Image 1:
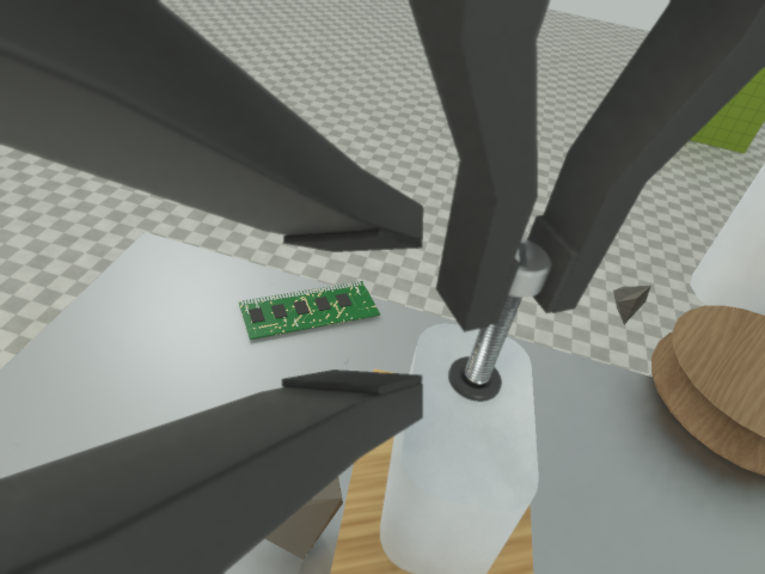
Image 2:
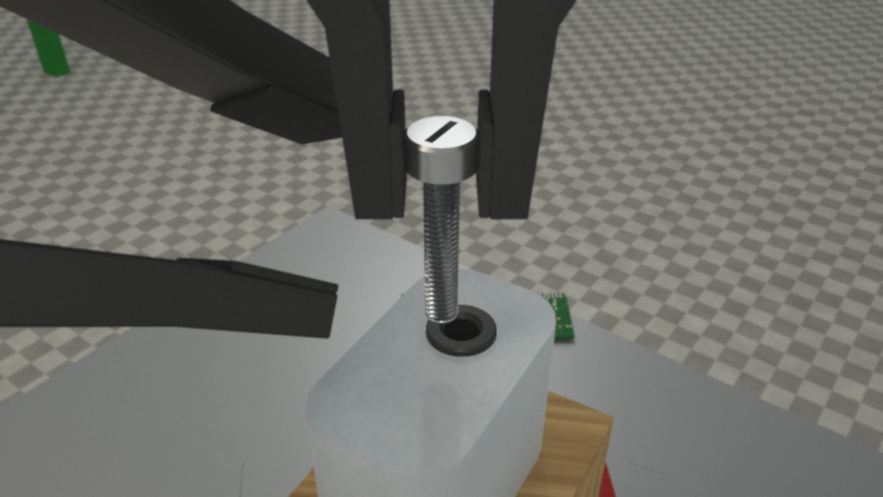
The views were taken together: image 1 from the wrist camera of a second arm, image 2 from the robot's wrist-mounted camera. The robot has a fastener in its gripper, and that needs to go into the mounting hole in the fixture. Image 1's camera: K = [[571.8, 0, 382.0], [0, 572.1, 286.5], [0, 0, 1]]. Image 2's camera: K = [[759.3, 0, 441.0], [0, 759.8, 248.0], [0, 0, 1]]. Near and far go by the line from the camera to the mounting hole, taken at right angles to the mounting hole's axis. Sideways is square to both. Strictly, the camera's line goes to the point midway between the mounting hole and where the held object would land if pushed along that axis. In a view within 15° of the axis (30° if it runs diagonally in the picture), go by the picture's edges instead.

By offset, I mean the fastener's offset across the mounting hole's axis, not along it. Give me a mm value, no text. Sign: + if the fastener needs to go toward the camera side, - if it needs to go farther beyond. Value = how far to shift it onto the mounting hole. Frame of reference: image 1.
-5

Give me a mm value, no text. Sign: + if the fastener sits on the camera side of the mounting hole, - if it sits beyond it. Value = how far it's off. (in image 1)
5

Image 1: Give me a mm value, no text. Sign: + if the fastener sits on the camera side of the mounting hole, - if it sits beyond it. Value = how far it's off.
5
